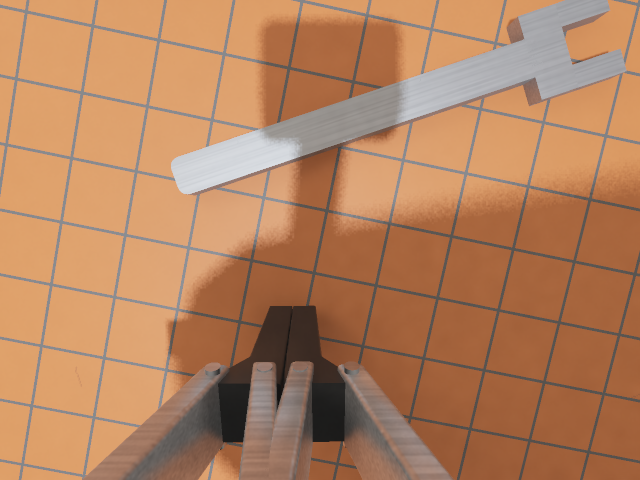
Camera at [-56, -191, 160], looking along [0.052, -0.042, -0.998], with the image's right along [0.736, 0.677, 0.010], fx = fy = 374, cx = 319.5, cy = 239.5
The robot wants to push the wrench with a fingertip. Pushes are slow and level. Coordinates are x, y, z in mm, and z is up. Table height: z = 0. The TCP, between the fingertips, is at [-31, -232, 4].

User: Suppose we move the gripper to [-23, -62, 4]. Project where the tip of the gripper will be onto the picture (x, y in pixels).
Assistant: [593, 36]

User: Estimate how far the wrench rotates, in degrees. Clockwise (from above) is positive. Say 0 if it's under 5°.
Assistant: -17
